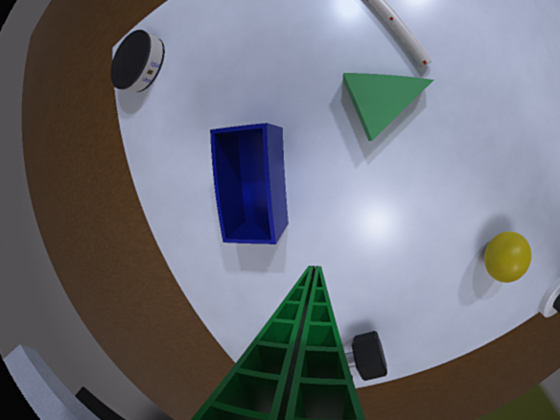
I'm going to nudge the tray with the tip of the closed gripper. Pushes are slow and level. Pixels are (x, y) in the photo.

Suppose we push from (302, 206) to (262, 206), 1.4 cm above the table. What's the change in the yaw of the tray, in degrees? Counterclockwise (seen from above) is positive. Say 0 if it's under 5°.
-27
